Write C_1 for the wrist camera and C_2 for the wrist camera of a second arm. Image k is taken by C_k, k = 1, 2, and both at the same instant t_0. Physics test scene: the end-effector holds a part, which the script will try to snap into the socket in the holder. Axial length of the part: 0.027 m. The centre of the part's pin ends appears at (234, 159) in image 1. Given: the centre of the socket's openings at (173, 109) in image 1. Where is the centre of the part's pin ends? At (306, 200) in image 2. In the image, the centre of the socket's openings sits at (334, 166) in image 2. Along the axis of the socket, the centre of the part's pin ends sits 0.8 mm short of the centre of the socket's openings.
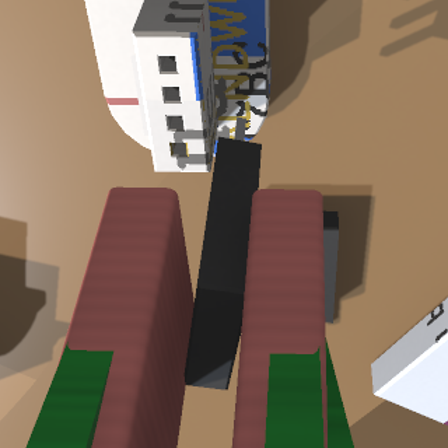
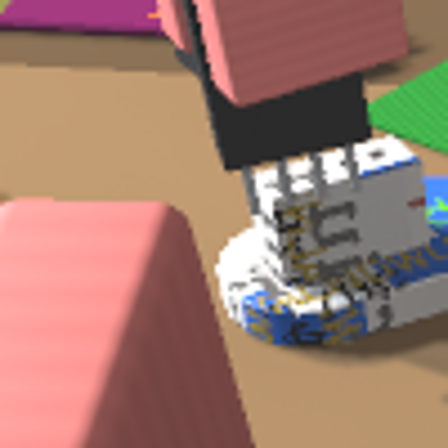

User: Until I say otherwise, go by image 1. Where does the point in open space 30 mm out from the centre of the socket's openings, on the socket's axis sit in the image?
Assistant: (124, 302)
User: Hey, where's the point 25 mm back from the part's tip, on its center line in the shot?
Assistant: (215, 325)
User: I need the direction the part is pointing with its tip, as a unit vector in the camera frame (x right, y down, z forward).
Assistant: [0.02, -0.75, 0.66]
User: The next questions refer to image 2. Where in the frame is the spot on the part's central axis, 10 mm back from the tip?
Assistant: (288, 113)
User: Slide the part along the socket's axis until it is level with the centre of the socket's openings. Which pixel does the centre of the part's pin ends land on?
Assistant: (307, 207)
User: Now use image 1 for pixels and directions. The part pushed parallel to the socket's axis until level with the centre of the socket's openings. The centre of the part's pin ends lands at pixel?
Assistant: (235, 155)
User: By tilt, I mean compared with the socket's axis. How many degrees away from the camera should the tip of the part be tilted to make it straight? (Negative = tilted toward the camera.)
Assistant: 2.7°
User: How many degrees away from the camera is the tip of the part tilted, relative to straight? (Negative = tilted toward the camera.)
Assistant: -2.7°
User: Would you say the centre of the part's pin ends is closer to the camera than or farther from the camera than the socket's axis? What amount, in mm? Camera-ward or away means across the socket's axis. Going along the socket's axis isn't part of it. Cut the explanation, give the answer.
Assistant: farther, 4.2 mm
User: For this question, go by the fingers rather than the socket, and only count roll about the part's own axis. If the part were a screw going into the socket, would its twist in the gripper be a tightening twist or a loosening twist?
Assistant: It would be a tightening twist of 11.0 degrees.
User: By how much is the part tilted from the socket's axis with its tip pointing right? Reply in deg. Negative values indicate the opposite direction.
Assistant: -0.7
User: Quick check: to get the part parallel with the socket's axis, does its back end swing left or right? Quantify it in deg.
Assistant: left, 0.7°
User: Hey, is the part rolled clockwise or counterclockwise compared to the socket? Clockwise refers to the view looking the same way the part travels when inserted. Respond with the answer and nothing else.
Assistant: clockwise
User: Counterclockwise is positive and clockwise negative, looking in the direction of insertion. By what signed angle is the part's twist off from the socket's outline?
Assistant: -11.0°
